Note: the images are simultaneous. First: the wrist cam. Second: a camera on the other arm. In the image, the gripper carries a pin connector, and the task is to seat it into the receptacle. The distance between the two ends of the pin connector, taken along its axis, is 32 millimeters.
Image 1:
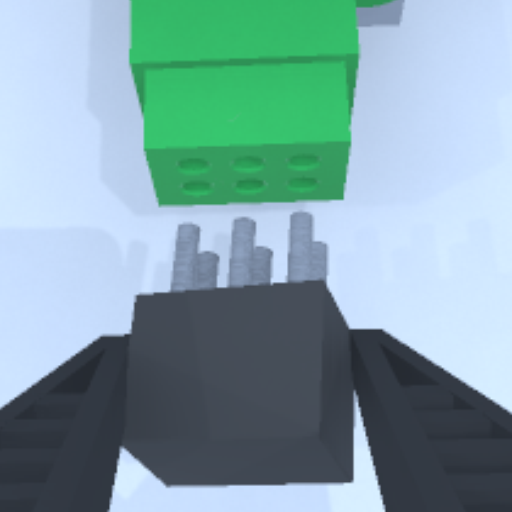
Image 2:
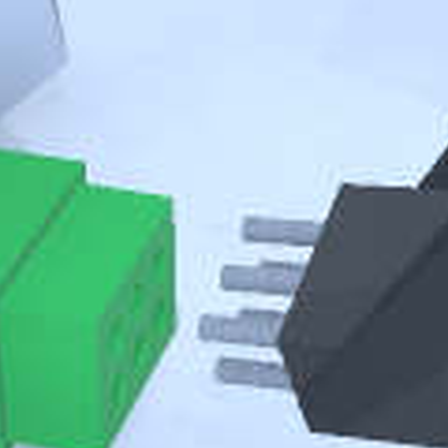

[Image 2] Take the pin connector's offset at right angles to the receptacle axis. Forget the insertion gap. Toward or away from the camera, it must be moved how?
Away from the camera
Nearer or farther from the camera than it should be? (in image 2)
nearer
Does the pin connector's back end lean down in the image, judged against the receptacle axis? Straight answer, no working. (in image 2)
No
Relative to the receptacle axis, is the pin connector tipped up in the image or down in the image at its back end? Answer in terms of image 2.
Up
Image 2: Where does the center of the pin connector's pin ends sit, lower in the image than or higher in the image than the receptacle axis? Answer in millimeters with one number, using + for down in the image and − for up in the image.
-5
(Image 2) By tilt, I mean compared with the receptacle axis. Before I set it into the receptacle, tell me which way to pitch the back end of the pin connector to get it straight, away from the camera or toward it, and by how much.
Away from the camera by 10°
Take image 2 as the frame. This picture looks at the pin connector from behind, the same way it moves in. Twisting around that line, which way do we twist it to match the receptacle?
Clockwise.
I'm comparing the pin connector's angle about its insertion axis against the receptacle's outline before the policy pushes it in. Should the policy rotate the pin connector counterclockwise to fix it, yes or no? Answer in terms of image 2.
No.
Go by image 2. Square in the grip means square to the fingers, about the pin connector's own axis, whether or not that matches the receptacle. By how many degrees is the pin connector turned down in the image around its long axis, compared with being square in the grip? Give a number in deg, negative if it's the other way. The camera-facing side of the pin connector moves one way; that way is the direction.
17
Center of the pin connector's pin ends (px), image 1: (253, 237)
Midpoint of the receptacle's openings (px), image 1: (249, 175)
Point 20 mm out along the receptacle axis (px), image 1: (253, 305)
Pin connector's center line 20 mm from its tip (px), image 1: (243, 374)
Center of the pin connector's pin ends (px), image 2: (233, 299)
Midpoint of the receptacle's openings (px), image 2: (139, 326)
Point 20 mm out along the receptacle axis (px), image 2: (292, 353)
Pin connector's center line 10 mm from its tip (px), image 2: (309, 306)
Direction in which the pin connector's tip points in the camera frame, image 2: [-0.88, -0.10, 0.47]
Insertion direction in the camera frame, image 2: [-0.93, -0.18, 0.31]
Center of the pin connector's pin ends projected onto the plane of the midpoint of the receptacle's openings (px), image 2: (138, 282)
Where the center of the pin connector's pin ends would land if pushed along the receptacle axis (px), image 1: (250, 157)
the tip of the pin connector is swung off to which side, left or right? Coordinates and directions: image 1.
right
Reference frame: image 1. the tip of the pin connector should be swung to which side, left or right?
left
